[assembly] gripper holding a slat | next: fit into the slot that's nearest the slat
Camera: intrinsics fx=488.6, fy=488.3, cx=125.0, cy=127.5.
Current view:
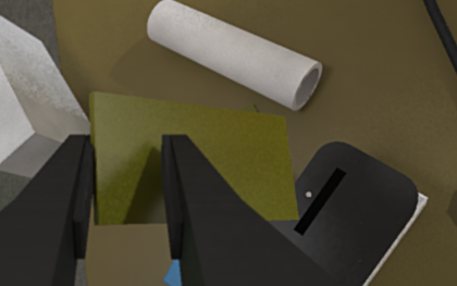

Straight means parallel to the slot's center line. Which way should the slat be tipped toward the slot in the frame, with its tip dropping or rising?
dropping
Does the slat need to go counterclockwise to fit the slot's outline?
No
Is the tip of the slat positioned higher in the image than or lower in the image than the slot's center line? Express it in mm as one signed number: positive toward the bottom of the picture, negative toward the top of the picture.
-0.8
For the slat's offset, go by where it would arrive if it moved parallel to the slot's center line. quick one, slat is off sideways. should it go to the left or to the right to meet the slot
to the left
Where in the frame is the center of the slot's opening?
(319, 201)
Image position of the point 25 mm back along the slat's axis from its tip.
(221, 163)
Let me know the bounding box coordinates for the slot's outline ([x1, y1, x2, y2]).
[293, 167, 347, 236]
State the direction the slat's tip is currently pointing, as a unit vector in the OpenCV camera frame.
[0.86, 0.08, 0.51]
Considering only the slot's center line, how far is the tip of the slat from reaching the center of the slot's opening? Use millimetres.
Can't tell exactly when looking along the axis: roughly 55 to 78 mm. A look from the side would settle it.
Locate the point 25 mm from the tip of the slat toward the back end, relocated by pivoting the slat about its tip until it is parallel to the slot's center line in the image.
(268, 148)
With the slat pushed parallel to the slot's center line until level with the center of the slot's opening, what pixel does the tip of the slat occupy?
(324, 199)
